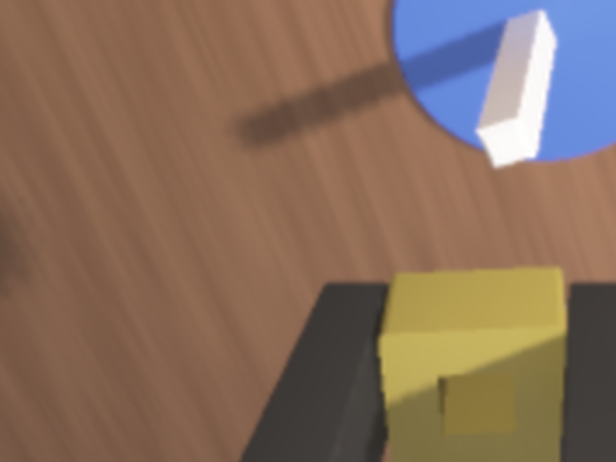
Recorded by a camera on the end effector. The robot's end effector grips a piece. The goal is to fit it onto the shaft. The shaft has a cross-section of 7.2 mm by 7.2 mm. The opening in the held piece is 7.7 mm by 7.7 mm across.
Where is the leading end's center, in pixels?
(480, 338)
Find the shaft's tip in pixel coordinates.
(505, 146)
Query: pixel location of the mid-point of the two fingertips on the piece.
(482, 340)
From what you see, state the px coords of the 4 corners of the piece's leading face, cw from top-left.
(389, 272), (562, 264), (564, 400), (402, 408)
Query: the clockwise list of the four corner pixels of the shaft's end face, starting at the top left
(483, 137), (514, 127), (527, 155), (496, 164)
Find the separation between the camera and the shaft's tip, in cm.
17.3 cm
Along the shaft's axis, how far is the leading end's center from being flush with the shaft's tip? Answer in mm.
51.8 mm
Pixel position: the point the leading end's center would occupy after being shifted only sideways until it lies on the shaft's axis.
(454, 370)
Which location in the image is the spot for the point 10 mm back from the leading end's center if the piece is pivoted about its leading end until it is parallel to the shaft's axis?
(467, 401)
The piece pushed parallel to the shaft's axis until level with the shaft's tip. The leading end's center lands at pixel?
(524, 120)
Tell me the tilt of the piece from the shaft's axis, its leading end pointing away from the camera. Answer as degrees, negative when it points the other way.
+3
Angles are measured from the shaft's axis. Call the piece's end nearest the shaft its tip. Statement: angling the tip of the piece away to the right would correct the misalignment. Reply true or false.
true
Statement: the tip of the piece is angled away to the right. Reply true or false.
false
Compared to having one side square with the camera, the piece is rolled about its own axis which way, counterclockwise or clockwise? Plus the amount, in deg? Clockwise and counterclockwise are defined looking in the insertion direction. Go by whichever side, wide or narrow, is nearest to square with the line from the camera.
Counterclockwise, 5 degrees
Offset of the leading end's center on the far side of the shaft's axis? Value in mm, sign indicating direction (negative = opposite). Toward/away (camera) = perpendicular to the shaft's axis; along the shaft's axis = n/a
-5.2
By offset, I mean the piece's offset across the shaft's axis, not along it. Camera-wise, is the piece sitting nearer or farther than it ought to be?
nearer
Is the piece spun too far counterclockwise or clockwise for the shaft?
Clockwise
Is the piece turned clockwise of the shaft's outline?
Yes.
